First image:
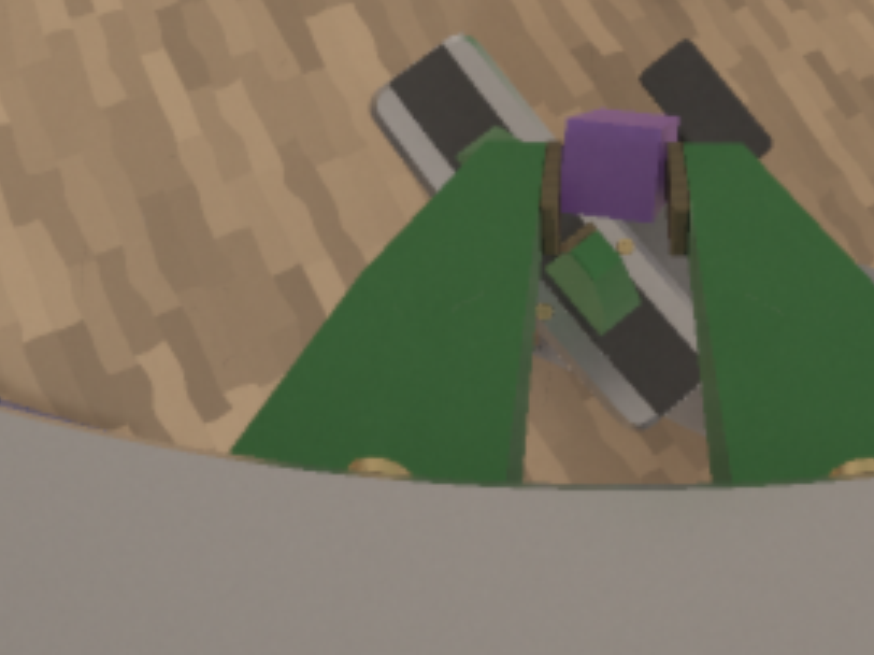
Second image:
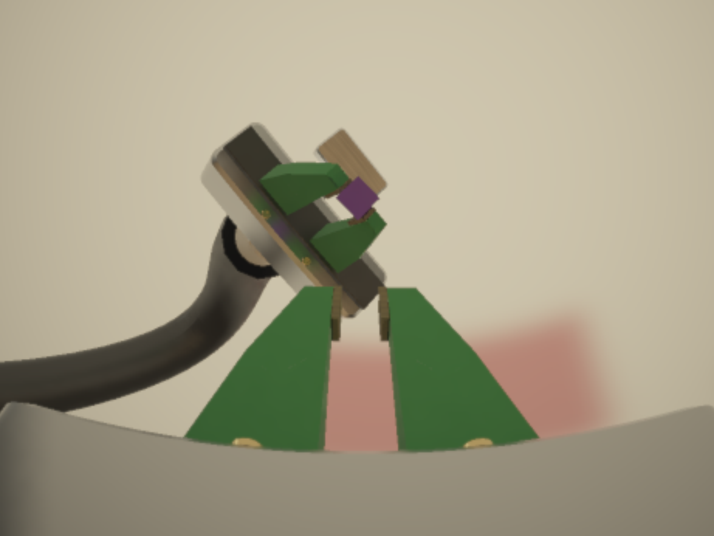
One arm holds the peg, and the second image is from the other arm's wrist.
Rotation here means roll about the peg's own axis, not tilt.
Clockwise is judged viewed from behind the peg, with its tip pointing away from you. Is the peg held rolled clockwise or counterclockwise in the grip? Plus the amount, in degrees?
Clockwise, 5 degrees
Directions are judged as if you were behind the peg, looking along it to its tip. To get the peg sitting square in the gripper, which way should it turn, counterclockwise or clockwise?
Counterclockwise
